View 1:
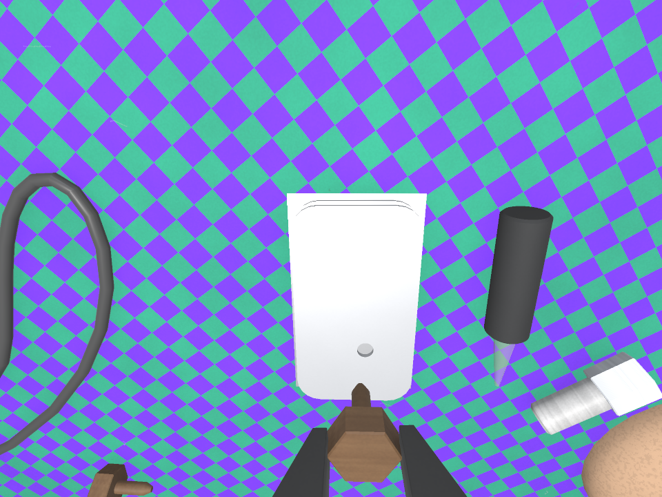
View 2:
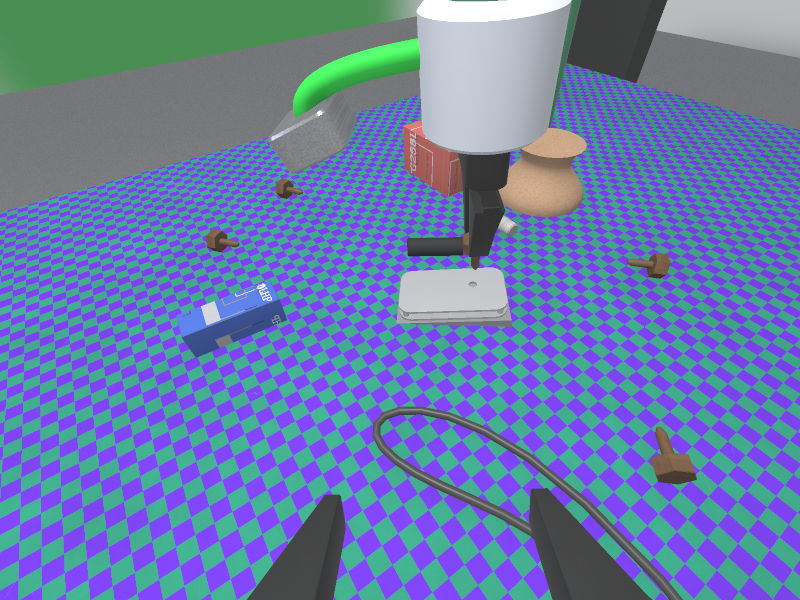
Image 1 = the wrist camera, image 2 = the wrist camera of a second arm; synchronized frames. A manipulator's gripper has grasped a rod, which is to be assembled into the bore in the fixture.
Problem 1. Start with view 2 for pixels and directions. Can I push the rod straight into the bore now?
No. Move the rod 1.6 mm left and 2.8 mm away from the camera. Then slide it straight in.
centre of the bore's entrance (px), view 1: (365, 350)
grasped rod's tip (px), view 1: (360, 386)
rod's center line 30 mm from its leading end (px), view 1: (364, 458)
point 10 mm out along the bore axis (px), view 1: (366, 365)
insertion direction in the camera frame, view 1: [0.04, -0.33, 0.94]
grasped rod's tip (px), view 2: (475, 268)
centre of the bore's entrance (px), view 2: (472, 284)
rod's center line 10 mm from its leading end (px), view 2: (475, 259)
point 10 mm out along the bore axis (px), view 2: (473, 275)
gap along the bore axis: 20.3 mm
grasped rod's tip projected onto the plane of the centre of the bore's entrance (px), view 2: (474, 286)
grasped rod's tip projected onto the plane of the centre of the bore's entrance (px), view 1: (358, 352)
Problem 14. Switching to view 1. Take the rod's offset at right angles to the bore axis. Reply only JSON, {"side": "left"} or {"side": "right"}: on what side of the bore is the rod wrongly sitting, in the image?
{"side": "left"}
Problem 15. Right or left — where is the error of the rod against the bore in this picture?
Left
